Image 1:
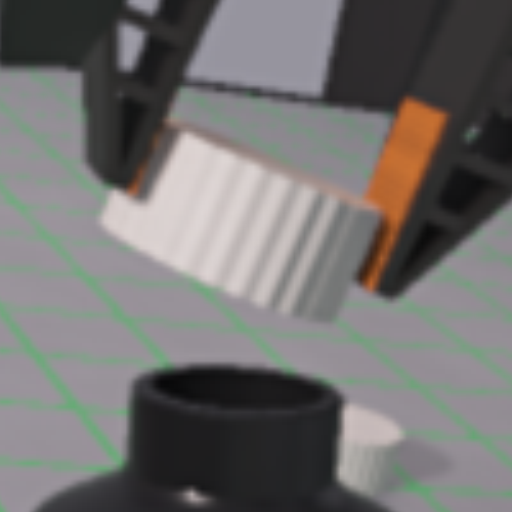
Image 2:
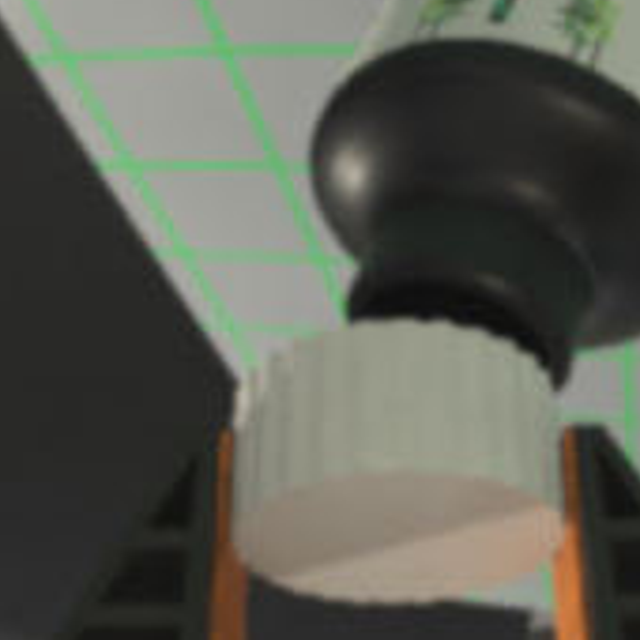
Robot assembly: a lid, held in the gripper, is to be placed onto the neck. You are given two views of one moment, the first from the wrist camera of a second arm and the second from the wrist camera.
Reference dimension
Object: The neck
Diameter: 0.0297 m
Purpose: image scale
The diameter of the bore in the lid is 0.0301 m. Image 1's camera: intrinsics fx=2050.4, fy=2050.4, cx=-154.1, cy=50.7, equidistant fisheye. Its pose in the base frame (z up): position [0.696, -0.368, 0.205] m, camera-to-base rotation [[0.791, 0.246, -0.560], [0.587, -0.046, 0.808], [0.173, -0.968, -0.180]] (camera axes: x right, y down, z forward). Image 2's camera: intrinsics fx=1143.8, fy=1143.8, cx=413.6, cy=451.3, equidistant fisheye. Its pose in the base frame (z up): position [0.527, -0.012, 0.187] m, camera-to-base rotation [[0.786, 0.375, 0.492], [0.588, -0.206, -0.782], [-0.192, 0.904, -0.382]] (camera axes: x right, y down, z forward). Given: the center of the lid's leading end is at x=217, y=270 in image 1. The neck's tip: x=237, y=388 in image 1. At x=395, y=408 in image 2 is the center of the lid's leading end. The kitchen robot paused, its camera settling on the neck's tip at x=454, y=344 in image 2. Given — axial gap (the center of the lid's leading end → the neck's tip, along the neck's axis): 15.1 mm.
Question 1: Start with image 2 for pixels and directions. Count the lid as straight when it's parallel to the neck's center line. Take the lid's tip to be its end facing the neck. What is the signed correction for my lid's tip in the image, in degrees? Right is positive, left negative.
20°
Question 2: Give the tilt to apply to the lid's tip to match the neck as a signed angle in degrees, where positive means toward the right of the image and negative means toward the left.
+20°
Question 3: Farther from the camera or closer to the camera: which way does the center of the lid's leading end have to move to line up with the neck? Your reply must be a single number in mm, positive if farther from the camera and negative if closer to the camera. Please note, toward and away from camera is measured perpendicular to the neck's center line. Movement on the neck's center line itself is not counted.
6
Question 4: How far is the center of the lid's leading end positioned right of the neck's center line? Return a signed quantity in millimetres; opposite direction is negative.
-4
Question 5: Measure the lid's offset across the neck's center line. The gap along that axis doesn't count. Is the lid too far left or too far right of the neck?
left
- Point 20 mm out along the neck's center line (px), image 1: x=248, y=244
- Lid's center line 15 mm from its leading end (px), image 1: x=261, y=171
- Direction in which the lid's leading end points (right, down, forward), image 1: [-0.38, 0.92, 0.09]
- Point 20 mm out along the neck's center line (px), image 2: x=402, y=480
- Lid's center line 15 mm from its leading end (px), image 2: x=398, y=531
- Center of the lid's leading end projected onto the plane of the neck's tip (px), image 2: x=437, y=306
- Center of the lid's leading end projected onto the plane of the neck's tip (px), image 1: x=210, y=376
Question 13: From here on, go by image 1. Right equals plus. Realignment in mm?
4 mm
